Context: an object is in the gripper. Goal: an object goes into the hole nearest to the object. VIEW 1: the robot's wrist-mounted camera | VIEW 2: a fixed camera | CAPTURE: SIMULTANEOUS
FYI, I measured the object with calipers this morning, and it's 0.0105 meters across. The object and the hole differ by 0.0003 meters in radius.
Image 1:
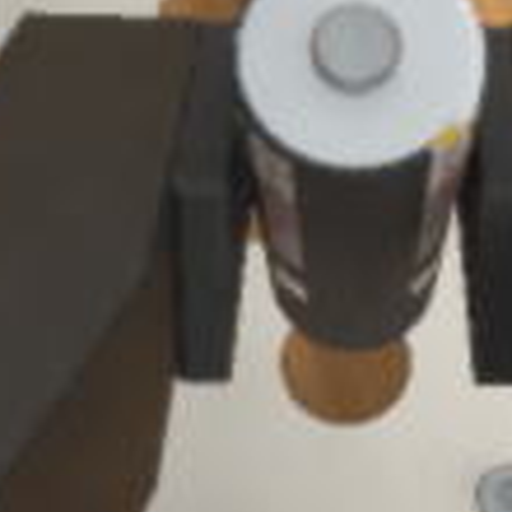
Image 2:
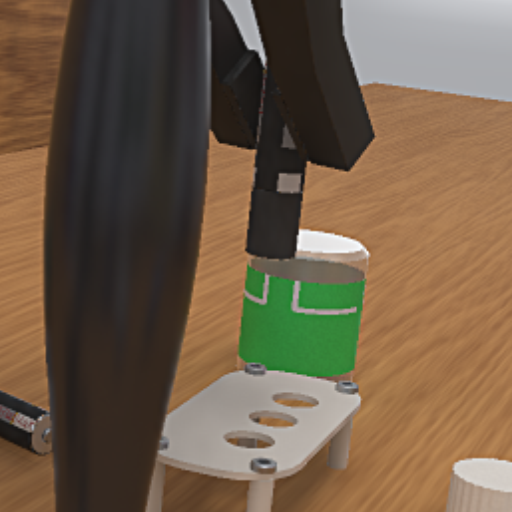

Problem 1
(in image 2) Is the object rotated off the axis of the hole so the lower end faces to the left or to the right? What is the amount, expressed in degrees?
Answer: 0°

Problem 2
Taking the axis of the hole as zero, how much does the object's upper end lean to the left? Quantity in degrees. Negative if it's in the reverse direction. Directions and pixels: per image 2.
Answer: 0

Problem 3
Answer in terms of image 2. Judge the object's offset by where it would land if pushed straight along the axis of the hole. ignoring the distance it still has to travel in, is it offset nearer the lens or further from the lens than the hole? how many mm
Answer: nearer the lens, 0.8 mm
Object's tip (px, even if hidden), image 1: (353, 272)
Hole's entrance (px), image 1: (346, 361)
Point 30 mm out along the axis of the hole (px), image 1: (345, 295)
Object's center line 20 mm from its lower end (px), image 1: (354, 196)
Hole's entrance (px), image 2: (249, 439)
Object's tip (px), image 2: (270, 254)
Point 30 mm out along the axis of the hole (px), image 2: (264, 304)
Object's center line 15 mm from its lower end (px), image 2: (278, 182)
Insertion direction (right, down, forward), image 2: [-0.11, 0.95, 0.30]
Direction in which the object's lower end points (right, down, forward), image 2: [-0.11, 0.95, 0.30]
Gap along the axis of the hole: 40.8 mm
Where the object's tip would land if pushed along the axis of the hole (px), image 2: (249, 440)
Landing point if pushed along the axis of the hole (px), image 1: (352, 368)

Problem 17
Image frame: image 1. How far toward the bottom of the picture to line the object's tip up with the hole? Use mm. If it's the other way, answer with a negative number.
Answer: -0.6
